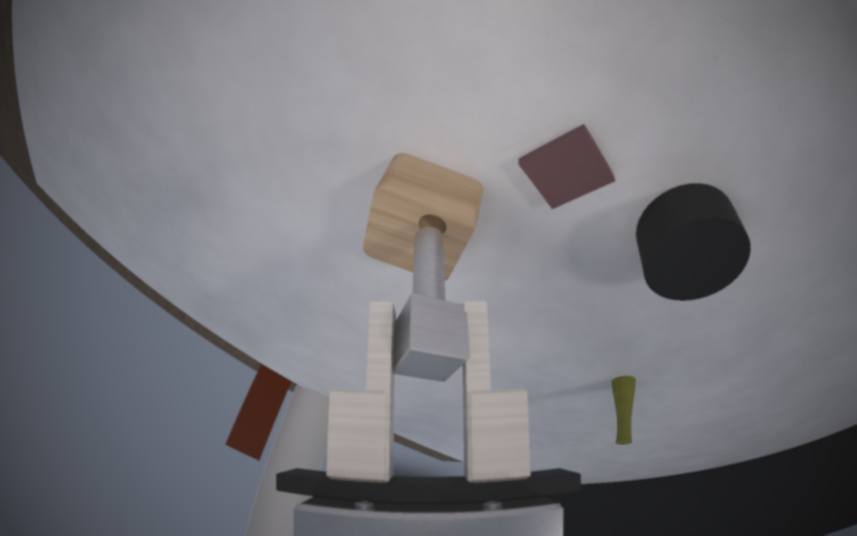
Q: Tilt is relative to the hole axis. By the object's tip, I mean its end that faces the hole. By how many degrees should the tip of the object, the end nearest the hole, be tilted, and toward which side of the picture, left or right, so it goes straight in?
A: 12.6° to the right

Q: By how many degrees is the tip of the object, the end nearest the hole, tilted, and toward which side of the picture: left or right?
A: 12.6° to the left

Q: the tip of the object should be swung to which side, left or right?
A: right

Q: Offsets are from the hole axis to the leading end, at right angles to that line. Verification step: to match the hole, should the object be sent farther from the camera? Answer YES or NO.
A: NO

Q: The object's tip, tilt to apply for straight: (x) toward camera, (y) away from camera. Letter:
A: x

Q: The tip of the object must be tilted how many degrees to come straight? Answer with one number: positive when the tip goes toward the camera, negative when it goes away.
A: +4.5°
